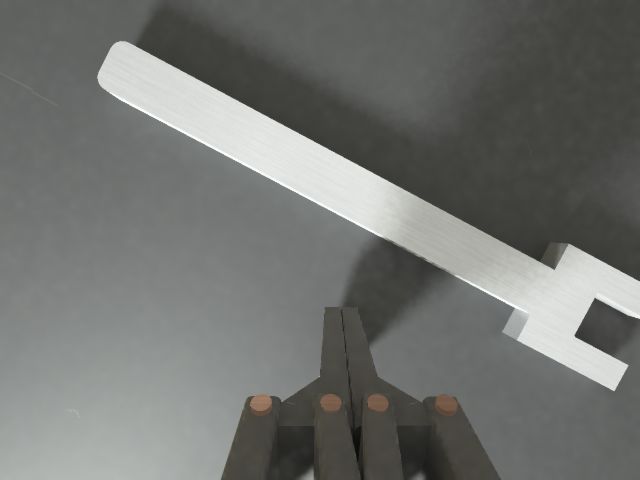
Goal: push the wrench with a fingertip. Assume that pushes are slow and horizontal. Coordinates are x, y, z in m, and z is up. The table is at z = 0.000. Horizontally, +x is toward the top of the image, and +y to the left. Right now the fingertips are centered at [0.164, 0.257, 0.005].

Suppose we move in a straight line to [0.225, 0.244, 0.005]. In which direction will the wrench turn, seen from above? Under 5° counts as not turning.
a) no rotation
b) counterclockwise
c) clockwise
c

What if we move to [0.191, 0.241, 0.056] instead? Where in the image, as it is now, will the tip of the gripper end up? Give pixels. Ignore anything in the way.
[443, 271]

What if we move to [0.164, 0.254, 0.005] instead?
[346, 335]
